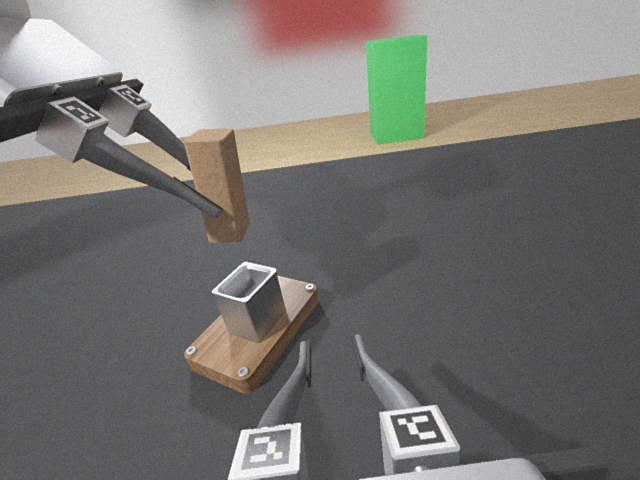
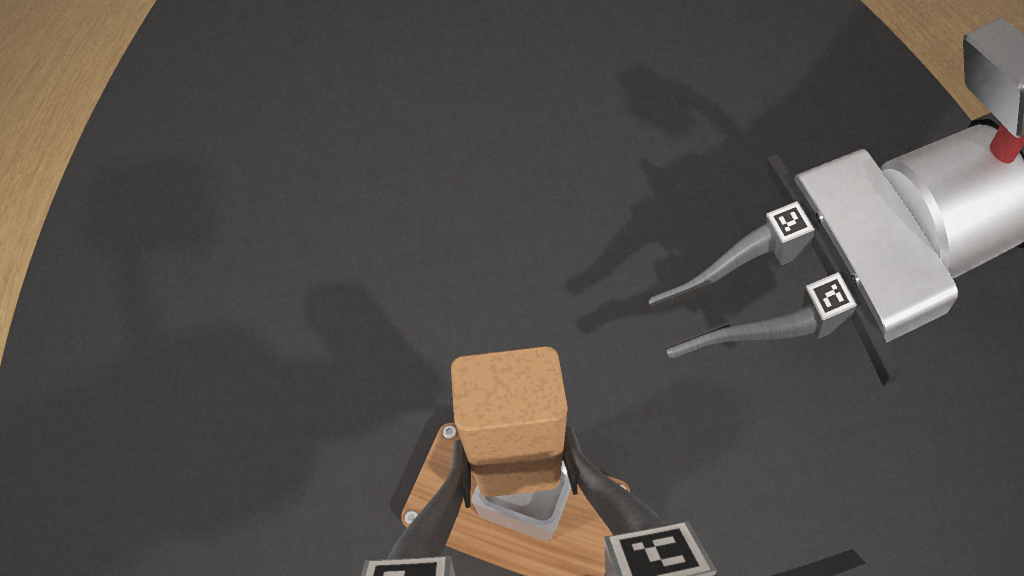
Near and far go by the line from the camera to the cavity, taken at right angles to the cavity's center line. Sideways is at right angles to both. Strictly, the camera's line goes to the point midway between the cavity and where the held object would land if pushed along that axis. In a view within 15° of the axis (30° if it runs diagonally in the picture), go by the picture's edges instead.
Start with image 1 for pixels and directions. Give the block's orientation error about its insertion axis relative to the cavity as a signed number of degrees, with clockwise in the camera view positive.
-27°
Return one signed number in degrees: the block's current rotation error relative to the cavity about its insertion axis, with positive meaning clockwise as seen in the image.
-27
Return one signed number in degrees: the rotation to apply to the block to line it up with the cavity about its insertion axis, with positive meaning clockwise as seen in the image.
27
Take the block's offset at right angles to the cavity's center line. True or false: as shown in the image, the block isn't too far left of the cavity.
True
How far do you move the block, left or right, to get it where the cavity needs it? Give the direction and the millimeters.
0.6 mm left
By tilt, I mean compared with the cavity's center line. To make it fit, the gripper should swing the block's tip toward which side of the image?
Right
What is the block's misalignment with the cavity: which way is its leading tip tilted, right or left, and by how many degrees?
Left, 5 degrees
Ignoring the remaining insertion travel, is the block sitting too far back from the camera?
Yes.
